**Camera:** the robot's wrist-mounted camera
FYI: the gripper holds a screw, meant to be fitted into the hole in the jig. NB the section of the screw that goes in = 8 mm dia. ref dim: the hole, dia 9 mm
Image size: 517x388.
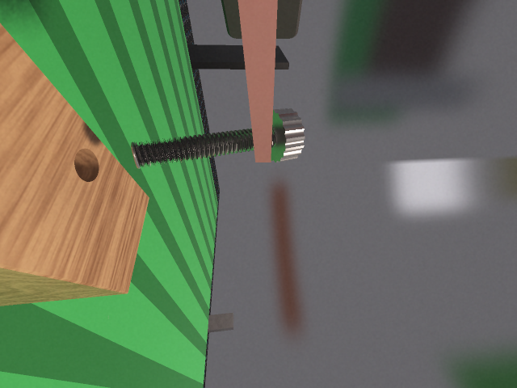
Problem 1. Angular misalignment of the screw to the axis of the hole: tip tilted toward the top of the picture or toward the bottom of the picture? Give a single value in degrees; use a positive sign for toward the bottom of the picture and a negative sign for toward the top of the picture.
7
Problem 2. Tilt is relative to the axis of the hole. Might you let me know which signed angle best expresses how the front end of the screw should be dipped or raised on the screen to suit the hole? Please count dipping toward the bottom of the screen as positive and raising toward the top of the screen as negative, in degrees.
-7°
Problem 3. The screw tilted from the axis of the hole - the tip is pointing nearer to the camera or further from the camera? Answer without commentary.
Nearer
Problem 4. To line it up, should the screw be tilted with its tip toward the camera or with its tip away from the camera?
Tilt it 20° with its tip away from the camera.
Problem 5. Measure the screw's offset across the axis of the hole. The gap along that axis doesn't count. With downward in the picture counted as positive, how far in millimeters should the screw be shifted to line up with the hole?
+2.1 mm
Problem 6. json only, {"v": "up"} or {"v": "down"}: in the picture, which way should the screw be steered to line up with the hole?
{"v": "down"}
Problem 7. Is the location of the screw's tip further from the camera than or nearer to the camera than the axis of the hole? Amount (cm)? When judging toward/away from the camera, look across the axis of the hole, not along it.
0.16 cm further
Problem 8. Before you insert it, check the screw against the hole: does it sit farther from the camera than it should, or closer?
Farther
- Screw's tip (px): (134, 155)
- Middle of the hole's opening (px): (87, 165)
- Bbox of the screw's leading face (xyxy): [130, 142, 138, 169]
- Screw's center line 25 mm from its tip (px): (220, 143)
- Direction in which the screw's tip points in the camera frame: [-0.88, 0.21, -0.42]
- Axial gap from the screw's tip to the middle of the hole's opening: 1.15 cm
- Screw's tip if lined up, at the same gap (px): (132, 163)
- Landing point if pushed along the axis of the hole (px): (90, 157)
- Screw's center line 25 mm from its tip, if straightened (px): (224, 152)
